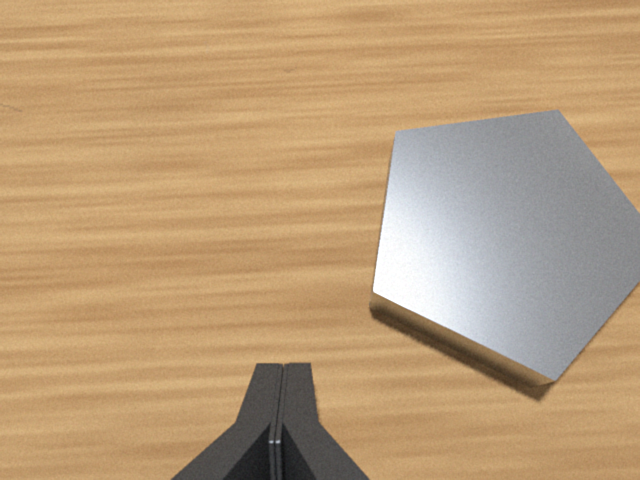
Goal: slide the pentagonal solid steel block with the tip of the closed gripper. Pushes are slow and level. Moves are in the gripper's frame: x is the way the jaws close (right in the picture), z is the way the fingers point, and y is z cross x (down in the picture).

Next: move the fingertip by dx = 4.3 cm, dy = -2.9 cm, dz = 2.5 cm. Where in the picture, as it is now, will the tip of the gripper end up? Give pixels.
[438, 256]

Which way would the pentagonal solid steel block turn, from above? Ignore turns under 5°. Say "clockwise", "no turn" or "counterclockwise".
clockwise

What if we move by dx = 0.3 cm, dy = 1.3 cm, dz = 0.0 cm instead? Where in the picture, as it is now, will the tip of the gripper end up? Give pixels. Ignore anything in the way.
[297, 442]
